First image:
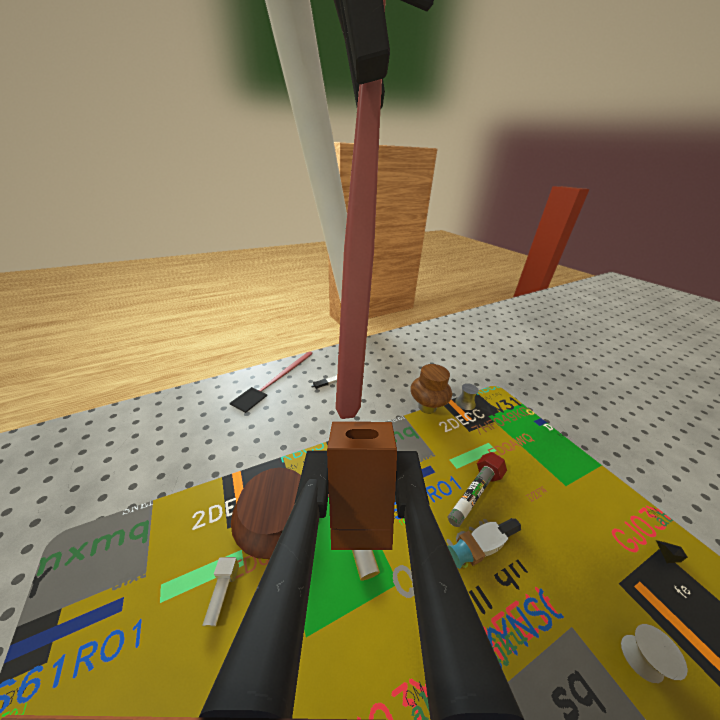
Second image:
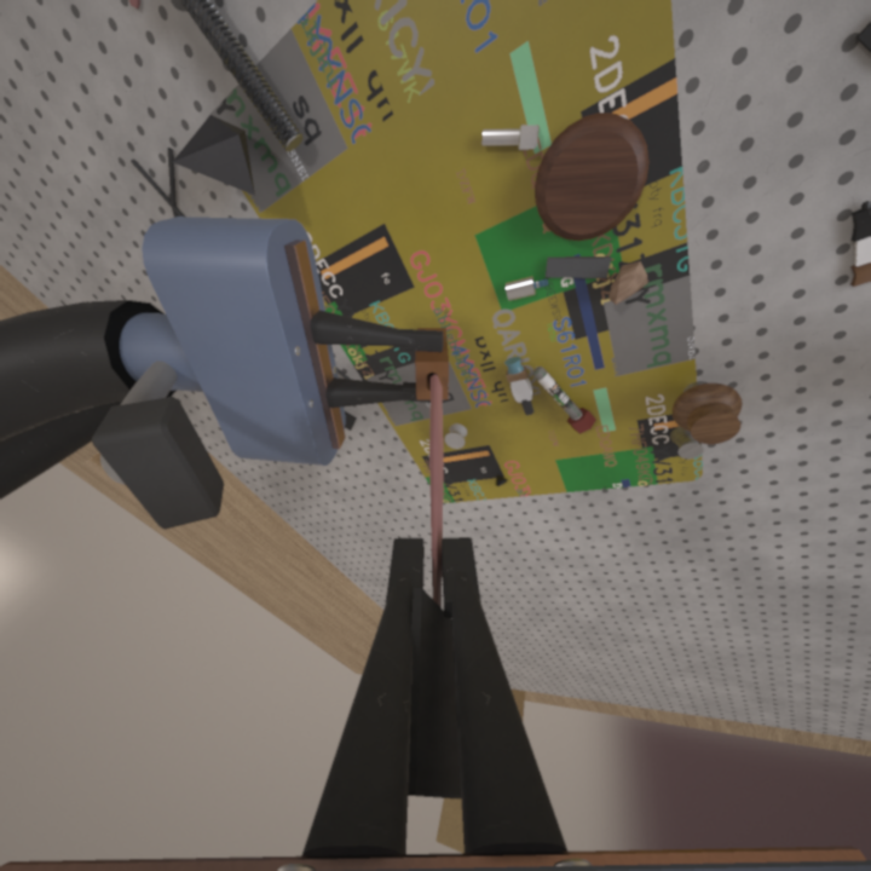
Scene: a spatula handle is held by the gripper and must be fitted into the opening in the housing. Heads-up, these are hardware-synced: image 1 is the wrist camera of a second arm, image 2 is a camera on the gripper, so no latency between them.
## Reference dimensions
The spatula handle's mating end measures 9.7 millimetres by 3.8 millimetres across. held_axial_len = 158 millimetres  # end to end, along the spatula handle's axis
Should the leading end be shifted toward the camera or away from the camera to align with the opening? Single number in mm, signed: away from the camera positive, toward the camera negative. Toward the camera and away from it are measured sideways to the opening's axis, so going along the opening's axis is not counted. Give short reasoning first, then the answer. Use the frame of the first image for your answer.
The first image: leading end at [347, 416], opening at [362, 433]
The second image: leading end at [436, 378], opening at [432, 382]
Let g be the gap along the axis, d the offset away from the first image's camera, and s the offset to the right in the first image
s ≈ -5.4 mm
In the first image it looks 6.2 mm out along the axis: 0.84 g + 0.54 d + 0.02 s = 6.2
In the second image it looks 2.3 mm across the axis (right is positive): 1.0 d + 0.02 s = 2.3
Solving: g = 6.0 mm, d = 2.4 mm
So: -2.4
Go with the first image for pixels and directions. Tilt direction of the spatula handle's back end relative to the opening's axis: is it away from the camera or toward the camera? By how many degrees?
toward, 1 degree
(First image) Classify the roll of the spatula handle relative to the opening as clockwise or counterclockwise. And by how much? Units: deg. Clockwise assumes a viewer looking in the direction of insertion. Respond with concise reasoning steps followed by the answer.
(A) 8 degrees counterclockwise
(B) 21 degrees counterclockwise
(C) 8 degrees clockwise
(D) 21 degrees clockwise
Across its leading end, its midline runs from [340, 417] to [354, 415]
Matched to the opening, that would run from [339, 416] to [355, 417]
So it's rolled about 21° counterclockwise
So: B
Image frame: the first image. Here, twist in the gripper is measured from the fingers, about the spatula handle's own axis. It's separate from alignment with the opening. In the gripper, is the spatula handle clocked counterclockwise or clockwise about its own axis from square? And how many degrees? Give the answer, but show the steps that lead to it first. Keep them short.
Across its leading end, its midline runs from [340, 417] to [354, 415]
Square in the fingers, that would run from [339, 416] to [355, 417]
So it's rolled about 21° counterclockwise
So: counterclockwise, 21 degrees
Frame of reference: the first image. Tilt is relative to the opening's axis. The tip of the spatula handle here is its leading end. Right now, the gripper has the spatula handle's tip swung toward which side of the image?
Left
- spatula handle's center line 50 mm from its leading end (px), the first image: [357, 278]
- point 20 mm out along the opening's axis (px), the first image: [362, 384]
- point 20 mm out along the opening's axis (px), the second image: [432, 402]
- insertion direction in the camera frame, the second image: [-0.01, -0.63, 0.77]
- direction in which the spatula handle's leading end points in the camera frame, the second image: [0.00, -0.69, 0.73]
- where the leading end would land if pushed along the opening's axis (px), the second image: [436, 373]
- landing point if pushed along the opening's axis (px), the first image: [347, 430]
